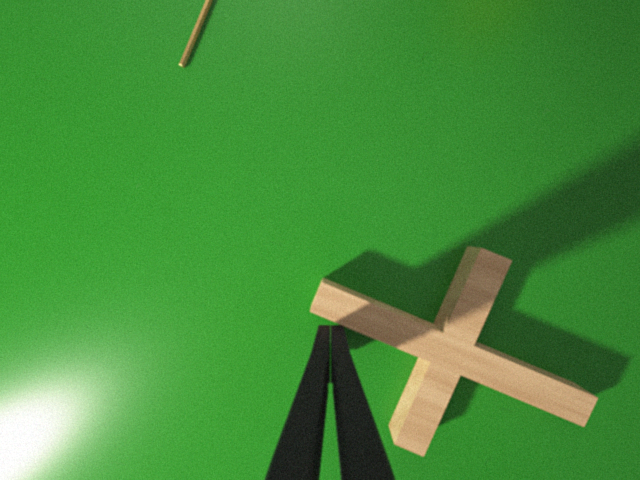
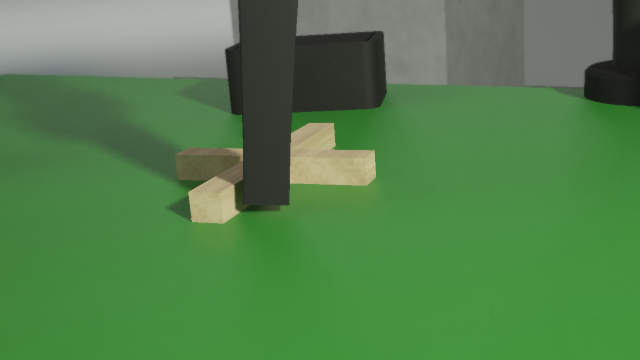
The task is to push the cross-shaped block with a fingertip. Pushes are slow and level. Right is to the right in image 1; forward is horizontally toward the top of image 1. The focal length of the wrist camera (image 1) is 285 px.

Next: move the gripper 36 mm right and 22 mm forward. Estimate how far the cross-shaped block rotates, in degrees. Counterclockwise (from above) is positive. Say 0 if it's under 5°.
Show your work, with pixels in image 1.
The push goes from (330, 343) to (400, 302).
In image 1, it goes mostly right.
The center of mass is at (446, 348).
The push's line passes above the center of mass.
Pushing right, above the center of mass, turns it clockwise.
Answer: -25

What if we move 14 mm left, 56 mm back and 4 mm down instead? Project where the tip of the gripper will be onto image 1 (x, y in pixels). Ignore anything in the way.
(305, 440)

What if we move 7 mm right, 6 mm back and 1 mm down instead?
(344, 354)

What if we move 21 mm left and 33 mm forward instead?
(290, 281)

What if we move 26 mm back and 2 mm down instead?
(330, 390)
